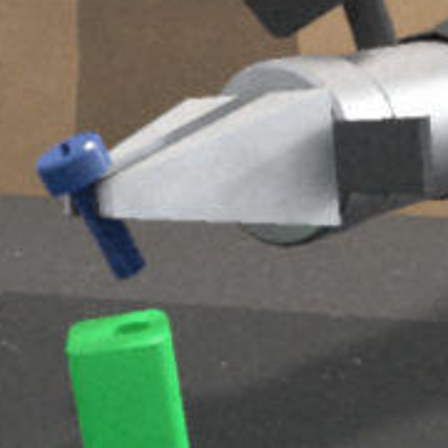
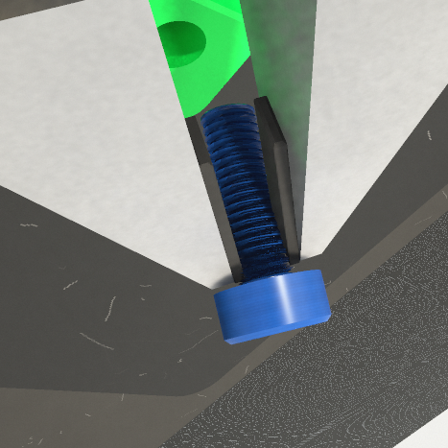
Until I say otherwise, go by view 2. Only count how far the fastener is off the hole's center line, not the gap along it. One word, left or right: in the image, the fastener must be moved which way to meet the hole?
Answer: left
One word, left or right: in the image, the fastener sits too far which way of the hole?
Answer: right
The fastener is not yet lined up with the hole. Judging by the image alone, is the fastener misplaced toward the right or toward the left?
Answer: Toward the right
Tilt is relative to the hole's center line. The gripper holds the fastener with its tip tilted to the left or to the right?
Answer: The tip is tilted to the right.
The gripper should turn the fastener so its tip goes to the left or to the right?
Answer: So the tip goes to the left.
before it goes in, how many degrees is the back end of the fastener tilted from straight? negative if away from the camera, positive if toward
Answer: -18.6°
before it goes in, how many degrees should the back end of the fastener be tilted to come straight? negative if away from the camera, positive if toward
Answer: +18.6°
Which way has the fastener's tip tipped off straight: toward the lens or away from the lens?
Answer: Toward the lens, by 18.6°.
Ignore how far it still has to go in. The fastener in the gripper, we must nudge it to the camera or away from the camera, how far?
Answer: To the camera, 1 mm.
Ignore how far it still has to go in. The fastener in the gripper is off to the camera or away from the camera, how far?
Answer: Away from the camera, 1 mm.
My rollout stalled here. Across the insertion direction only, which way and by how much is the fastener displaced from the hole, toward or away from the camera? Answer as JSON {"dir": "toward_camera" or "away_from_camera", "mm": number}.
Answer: {"dir": "away_from_camera", "mm": 1}
